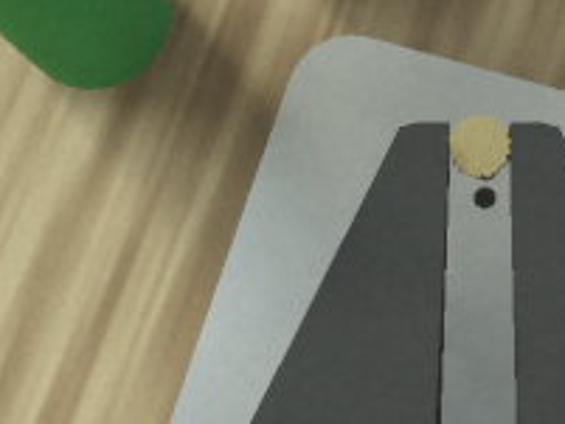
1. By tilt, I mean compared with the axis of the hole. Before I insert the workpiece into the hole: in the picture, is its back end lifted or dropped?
Dropped
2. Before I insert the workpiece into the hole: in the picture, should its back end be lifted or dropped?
Lifted
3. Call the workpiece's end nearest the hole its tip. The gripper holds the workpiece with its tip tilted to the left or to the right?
The tip is tilted to the right.
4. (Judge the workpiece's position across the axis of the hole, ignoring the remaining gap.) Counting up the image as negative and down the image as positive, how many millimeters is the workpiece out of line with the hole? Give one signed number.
+1.9 mm
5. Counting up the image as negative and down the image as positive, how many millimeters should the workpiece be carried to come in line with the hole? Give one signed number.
-1.9 mm
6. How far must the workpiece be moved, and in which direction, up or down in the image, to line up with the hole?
1.9 mm up
